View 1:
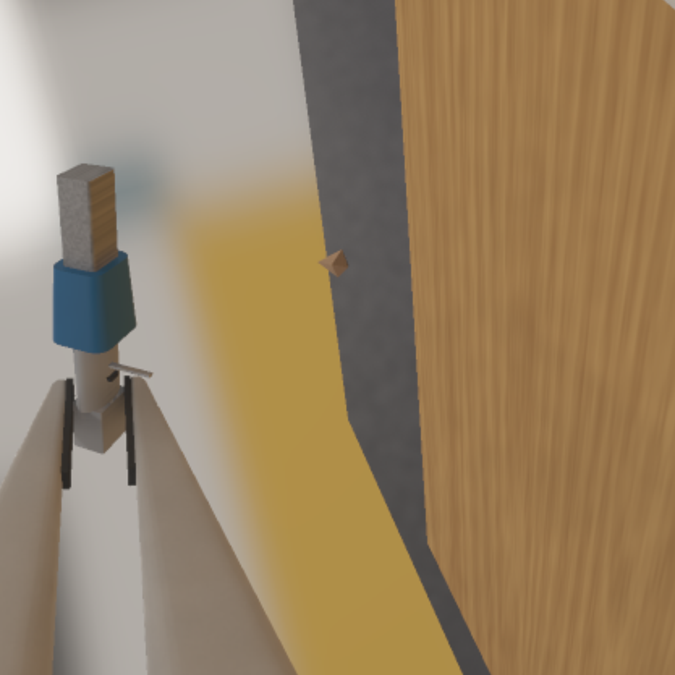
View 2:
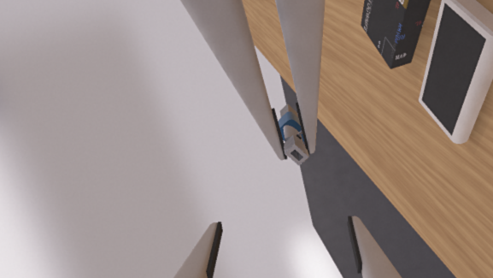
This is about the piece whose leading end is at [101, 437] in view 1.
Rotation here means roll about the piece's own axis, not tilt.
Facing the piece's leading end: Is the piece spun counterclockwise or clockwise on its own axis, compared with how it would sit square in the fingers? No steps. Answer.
counterclockwise
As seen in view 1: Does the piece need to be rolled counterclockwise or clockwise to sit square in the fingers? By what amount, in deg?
31° counterclockwise
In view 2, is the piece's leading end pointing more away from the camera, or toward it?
toward
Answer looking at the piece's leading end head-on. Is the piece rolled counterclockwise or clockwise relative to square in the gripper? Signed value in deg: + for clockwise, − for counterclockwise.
-31
